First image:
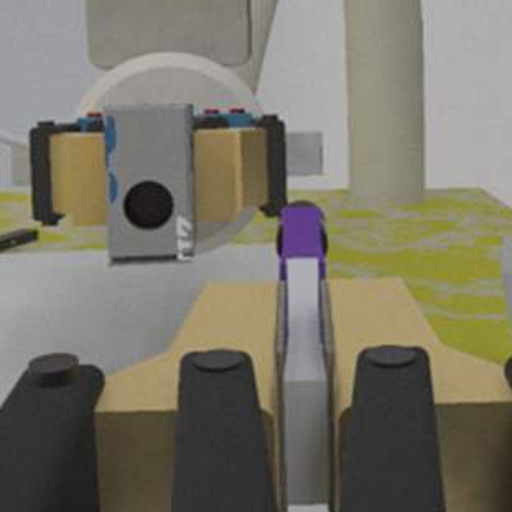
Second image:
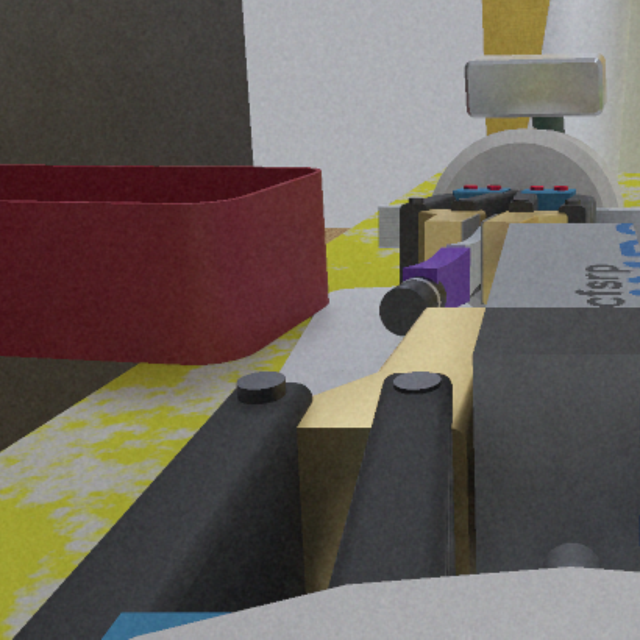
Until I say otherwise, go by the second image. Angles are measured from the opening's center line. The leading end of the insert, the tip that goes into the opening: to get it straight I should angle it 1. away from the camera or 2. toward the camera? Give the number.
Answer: 1
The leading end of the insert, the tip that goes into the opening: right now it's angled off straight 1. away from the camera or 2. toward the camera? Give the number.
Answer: 2
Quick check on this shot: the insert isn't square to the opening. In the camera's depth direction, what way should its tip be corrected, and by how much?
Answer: Away from the camera, 6°
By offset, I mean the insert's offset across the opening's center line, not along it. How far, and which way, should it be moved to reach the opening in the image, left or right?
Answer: 29 mm right
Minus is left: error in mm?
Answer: -29 mm
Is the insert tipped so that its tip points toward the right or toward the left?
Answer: Its tip points toward the left.
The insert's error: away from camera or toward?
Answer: Away from the camera.
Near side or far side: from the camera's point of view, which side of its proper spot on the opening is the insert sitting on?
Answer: Far side
